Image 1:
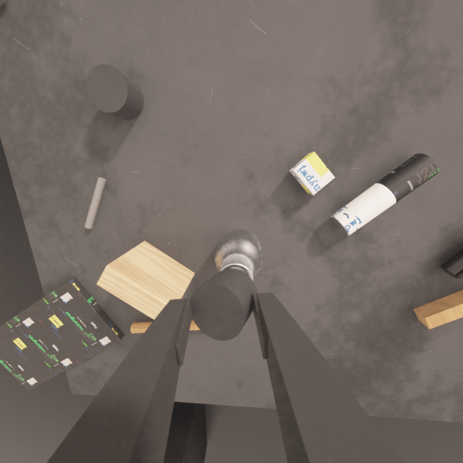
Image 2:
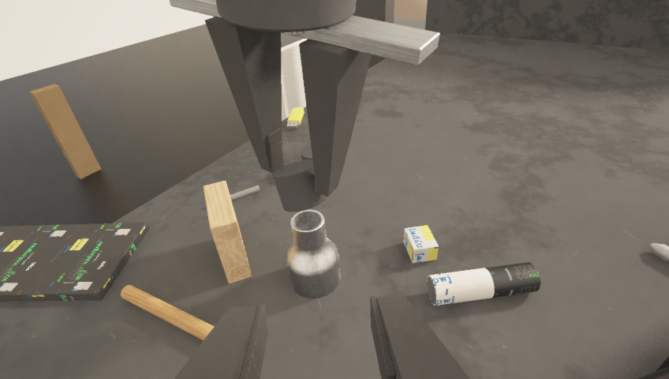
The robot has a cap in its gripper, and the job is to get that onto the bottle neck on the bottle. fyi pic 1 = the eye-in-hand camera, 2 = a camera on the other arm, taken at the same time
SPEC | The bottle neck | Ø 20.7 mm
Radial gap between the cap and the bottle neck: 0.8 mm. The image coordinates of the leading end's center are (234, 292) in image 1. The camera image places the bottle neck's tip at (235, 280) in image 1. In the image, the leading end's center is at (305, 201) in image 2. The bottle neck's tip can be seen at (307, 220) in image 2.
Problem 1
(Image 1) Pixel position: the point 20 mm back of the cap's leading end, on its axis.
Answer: (217, 310)
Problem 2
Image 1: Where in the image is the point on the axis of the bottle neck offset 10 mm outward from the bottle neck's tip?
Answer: (234, 289)
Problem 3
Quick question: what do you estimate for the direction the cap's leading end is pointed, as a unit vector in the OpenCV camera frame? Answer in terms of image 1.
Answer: [0.38, -0.14, 0.91]
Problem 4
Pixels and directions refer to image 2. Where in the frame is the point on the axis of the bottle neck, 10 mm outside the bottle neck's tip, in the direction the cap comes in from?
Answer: (305, 207)
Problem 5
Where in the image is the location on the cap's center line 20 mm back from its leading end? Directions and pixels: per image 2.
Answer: (295, 170)
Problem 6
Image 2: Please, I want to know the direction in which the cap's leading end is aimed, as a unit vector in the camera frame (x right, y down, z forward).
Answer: [0.25, 0.91, 0.33]
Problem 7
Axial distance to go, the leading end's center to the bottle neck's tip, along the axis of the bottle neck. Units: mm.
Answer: 14 mm
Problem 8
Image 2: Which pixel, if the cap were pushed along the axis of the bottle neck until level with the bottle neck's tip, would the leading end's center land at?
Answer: (307, 219)
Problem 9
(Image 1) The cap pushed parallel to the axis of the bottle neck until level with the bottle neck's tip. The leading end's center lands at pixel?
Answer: (235, 279)
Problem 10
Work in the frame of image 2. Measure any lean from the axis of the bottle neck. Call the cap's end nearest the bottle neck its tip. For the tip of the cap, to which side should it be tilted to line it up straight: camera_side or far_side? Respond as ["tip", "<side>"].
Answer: ["tip", "far_side"]
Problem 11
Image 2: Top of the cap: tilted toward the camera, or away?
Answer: Away
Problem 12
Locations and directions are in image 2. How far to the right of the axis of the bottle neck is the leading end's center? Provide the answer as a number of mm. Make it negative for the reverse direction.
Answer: 0
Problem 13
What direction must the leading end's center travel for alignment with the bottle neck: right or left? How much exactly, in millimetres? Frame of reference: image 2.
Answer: 0 mm
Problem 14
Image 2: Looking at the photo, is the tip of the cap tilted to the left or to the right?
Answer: To the right.
